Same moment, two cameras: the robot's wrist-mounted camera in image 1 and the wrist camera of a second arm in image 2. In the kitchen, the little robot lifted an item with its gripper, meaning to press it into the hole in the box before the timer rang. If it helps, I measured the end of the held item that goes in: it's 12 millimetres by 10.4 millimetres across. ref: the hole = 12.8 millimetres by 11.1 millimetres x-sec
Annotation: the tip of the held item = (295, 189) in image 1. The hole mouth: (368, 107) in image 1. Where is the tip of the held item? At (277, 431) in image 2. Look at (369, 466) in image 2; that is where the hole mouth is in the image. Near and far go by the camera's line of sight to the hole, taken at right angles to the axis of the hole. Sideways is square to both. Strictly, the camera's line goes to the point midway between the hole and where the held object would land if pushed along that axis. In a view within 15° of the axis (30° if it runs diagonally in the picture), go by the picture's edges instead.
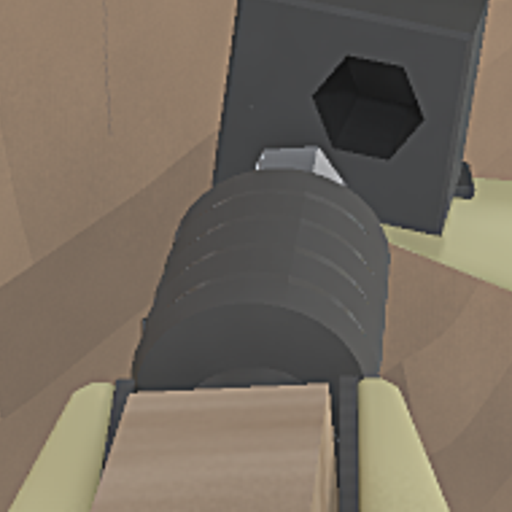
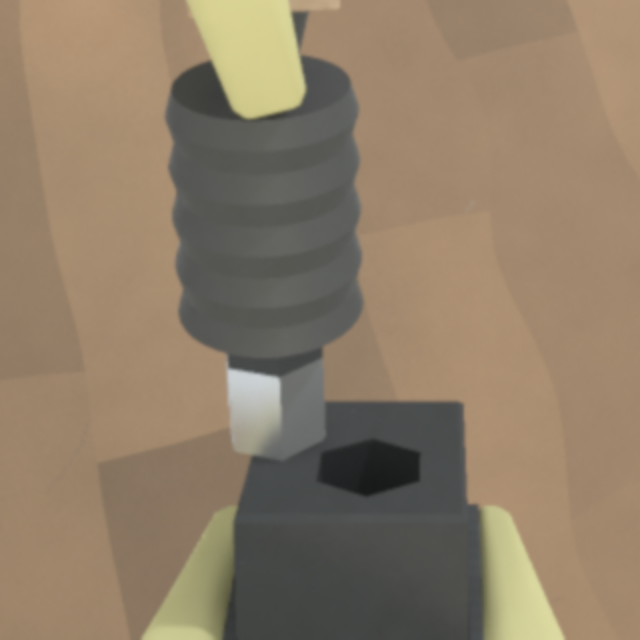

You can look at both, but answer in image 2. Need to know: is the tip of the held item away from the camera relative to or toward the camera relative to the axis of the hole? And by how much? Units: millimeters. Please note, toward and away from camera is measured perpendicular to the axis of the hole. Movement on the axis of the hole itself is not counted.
away, 8 mm
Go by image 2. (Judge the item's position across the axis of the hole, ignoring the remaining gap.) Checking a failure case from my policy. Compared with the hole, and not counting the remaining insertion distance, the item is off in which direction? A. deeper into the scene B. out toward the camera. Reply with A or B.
A
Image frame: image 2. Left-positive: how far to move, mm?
-10 mm
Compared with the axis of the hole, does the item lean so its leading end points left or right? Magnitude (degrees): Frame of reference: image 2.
right, 1 degree
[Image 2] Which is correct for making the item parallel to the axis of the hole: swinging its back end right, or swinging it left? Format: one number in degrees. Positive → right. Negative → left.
1
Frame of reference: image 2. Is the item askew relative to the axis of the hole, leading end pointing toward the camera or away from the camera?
away
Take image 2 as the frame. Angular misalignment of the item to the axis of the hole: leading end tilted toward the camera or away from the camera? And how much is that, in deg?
away, 7 degrees
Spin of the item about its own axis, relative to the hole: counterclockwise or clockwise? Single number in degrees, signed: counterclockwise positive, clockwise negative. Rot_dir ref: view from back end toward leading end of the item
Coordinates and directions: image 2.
13
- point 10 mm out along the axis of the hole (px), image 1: (351, 143)
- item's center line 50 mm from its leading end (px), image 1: (240, 450)
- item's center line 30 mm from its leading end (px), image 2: (266, 191)
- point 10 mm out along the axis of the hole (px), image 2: (368, 381)
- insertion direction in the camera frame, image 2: [0.00, 0.98, 0.19]
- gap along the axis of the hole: 1 mm
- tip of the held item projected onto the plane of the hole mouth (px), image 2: (277, 437)
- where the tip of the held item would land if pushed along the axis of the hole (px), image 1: (297, 186)
